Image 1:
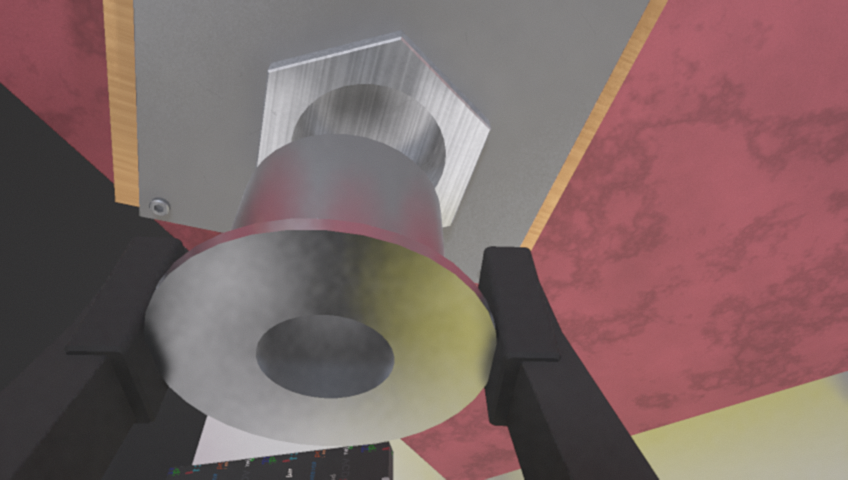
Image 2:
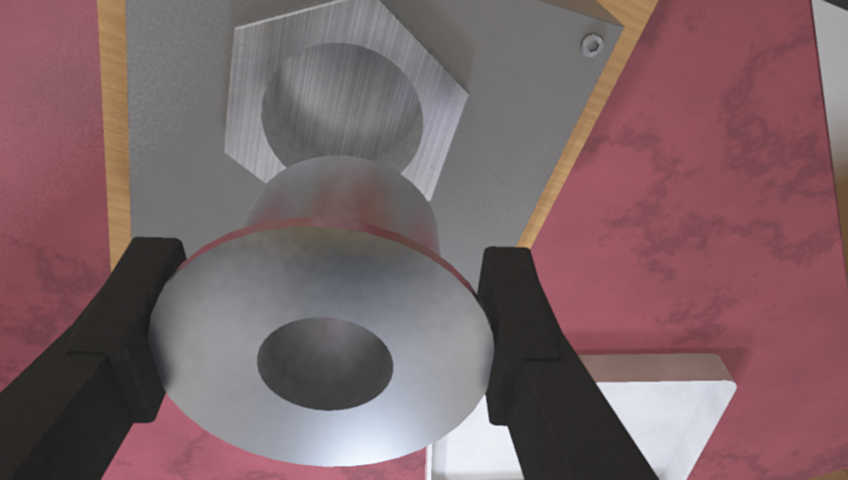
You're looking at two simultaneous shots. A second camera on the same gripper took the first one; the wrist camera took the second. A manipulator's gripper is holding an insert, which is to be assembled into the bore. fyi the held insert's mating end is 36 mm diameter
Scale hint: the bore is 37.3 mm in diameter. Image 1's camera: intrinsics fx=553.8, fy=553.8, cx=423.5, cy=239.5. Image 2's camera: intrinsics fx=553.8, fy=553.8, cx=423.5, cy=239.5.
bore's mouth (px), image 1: (369, 157)
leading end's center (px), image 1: (343, 219)
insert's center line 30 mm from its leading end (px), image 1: (327, 351)
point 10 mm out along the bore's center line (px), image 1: (367, 179)
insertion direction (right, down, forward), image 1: [-0.03, -0.63, 0.77]
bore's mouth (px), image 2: (343, 124)
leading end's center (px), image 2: (344, 241)
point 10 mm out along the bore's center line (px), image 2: (339, 143)
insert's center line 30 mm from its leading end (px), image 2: (327, 359)
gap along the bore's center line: 0.0349 m
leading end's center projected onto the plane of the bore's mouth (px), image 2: (356, 153)
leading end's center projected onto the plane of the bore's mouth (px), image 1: (356, 128)
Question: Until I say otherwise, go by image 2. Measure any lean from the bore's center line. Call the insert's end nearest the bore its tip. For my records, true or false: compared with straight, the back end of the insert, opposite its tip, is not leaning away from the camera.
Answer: True
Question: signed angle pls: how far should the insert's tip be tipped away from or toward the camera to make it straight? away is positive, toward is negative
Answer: -2°
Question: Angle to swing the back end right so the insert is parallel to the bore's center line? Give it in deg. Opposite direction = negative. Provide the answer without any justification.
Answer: 0
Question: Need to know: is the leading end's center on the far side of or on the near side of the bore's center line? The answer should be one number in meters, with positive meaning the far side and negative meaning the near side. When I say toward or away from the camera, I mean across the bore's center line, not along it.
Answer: 0.0070
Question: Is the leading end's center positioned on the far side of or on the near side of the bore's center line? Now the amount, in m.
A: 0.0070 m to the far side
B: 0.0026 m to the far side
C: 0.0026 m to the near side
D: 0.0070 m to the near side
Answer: A
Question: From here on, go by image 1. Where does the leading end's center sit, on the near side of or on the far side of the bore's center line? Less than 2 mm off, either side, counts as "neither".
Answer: near side
